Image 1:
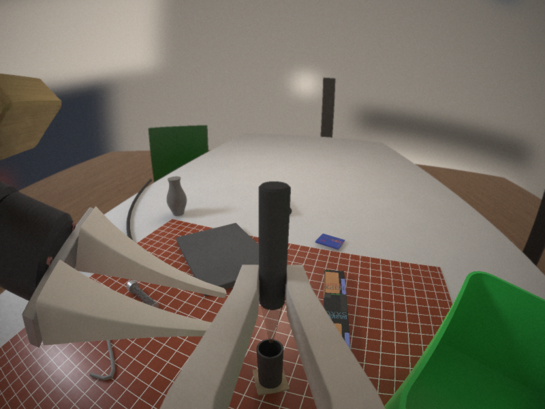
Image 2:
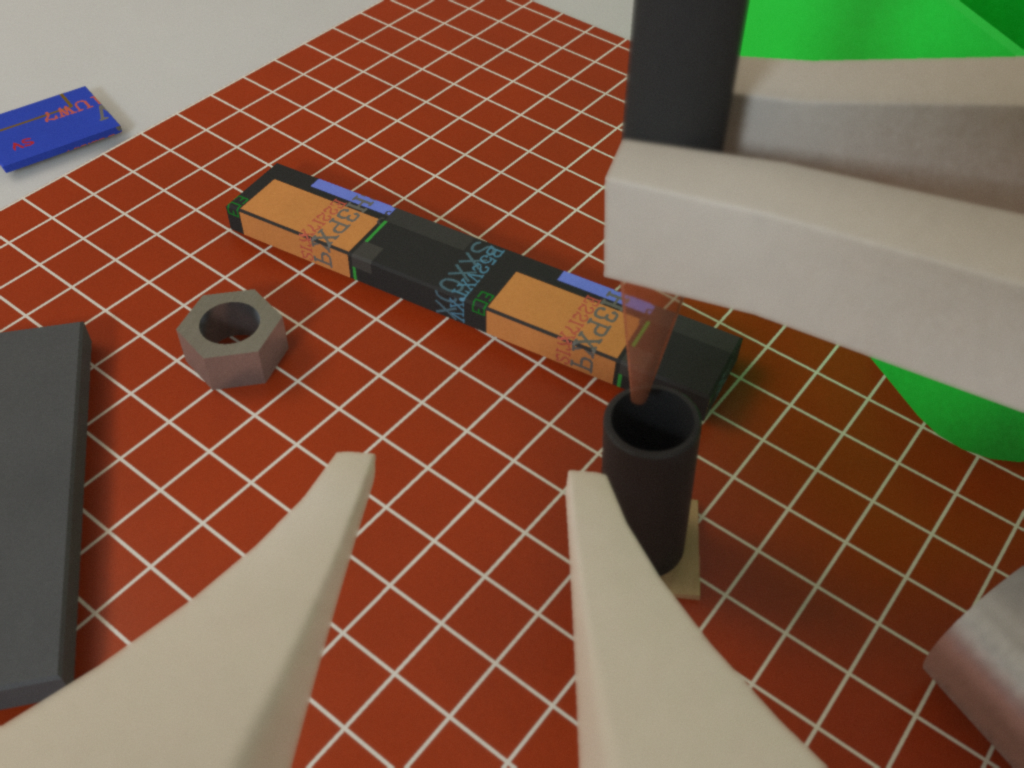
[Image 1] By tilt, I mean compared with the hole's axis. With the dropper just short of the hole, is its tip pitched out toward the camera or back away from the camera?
Back away from the camera
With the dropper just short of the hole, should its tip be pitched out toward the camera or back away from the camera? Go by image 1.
Out toward the camera
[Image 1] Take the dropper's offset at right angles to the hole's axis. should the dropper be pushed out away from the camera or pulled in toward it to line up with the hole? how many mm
pulled in toward the camera, 2.6 mm
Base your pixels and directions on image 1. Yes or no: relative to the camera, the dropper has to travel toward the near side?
Yes
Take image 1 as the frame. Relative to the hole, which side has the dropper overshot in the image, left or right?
Right
